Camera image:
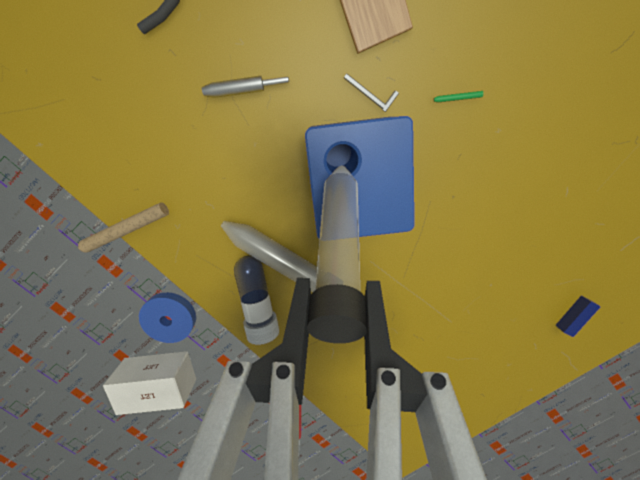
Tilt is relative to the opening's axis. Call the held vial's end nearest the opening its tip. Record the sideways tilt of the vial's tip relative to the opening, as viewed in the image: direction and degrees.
Right, 4°
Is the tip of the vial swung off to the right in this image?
Yes.
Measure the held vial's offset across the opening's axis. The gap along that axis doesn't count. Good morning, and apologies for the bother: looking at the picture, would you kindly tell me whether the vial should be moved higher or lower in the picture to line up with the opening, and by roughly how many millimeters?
Higher, by 4.6 mm
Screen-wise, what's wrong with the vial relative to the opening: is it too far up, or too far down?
It's too far down on the screen.
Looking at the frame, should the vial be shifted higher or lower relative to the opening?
Higher
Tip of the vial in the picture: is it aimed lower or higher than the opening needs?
higher
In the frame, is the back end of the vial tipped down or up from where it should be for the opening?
down
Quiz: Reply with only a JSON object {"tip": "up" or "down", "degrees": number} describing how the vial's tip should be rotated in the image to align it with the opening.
{"tip": "down", "degrees": 27}
